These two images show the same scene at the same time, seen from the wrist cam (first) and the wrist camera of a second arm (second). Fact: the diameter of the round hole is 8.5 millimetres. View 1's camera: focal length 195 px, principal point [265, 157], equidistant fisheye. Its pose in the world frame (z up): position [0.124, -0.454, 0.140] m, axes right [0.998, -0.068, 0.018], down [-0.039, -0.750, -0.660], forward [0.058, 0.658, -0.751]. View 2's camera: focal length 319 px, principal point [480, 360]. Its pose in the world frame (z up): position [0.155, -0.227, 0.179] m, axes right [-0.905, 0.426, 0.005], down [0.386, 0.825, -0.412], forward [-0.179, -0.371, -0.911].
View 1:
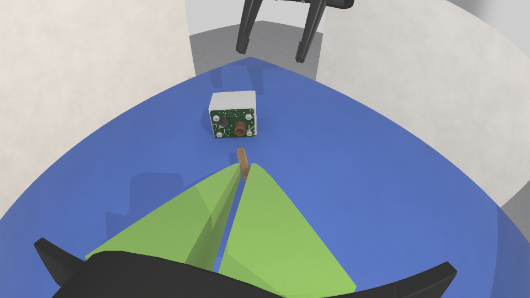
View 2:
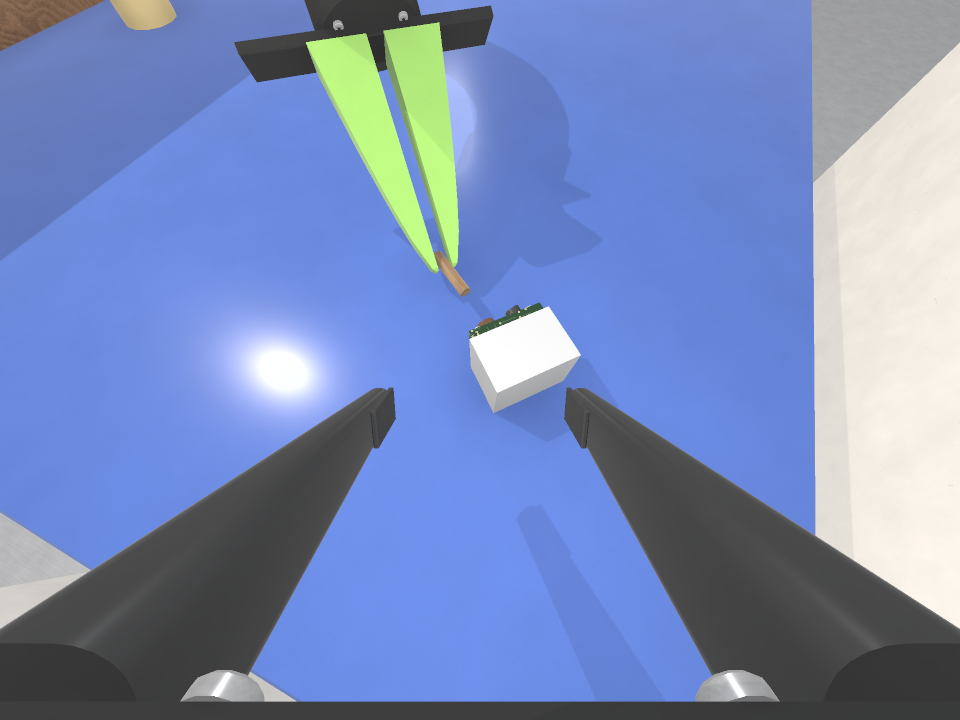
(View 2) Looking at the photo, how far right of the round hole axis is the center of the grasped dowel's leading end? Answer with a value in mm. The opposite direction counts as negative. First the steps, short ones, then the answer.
Tip at [465, 292], round hole at [485, 323]
Gap along the axis ≈ 24.9 mm
Pushed straight in, it lands at [483, 324]
Its miss has a component of 2.3 px left
Scale that way ≈ 1.72 px/mm
Offset = 2.3 / 1.72 = 1.3 mm
So: -1.3
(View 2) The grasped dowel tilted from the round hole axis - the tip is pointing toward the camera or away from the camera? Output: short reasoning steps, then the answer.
Tip at [465, 292]
30 mm back along its center line: [438, 257]
If it were straight, that would be at [446, 257]
The difference has a component of 4.9 px toward the camera
At about 1.07 px/mm, that's 4.9 / 1.07 = 4.6 mm
Its back end leans asin(4.6 / 30) = 9° that way, so its tip points away from the camera
So: Away
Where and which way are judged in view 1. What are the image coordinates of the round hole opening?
[239, 132]
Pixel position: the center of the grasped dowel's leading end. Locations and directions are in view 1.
[240, 150]
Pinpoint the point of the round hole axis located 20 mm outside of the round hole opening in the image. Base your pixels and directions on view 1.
[239, 146]
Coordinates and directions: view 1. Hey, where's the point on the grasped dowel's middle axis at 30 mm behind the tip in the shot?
[246, 175]
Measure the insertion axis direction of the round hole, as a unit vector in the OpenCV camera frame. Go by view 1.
[-0.07, -0.75, 0.66]
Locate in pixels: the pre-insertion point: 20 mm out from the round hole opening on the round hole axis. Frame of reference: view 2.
[471, 297]
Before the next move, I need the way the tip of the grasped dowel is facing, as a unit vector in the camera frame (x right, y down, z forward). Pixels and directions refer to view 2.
[0.58, 0.78, -0.23]
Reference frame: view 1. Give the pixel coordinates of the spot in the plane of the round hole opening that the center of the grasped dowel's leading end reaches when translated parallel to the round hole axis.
[241, 131]
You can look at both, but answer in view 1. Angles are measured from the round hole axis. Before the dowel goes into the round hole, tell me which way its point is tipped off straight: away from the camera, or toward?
Away
